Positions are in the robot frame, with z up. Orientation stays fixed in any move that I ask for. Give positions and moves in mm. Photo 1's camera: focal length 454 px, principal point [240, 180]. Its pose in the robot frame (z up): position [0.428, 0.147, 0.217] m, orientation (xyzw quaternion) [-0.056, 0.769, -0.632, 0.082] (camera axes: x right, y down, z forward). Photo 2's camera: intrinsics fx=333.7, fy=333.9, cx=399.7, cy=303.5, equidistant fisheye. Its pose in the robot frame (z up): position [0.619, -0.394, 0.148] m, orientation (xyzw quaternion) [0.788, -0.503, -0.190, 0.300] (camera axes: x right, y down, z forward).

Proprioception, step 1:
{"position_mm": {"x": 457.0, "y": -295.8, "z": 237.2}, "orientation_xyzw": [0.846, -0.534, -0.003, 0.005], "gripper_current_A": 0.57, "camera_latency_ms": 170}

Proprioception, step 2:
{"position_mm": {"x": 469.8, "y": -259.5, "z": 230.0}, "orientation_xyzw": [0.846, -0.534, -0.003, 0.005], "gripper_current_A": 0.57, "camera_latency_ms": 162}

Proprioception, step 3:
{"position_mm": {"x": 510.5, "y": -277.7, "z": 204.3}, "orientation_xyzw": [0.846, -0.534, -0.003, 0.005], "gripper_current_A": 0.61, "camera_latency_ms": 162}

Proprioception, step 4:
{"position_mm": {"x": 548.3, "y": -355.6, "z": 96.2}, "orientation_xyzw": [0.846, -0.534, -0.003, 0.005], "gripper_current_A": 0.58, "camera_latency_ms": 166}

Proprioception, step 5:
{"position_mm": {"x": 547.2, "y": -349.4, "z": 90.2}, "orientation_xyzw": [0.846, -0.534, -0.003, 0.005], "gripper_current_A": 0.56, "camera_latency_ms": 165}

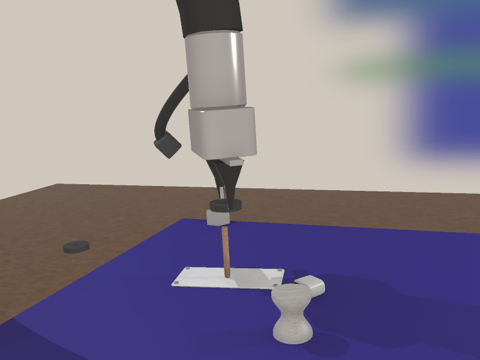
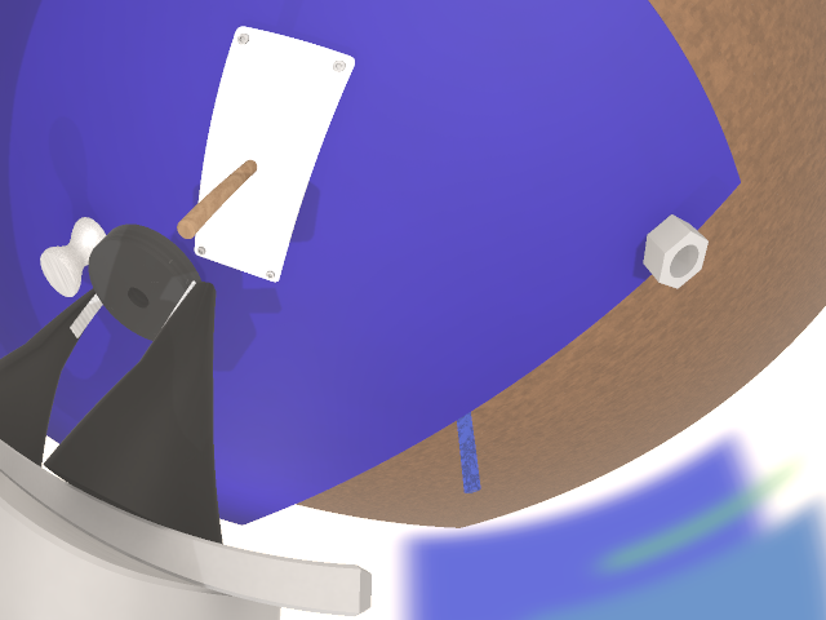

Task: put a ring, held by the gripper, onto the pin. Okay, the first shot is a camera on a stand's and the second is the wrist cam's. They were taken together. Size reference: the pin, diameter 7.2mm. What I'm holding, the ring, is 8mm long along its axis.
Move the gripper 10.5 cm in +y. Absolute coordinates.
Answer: {"x": 547.2, "y": -244.4, "z": 90.2}

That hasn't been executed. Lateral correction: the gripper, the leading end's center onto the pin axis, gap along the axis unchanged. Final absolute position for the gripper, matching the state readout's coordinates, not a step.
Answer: {"x": 550.2, "y": -349.1, "z": 90.2}

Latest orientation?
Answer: [0.846, -0.534, -0.003, 0.005]
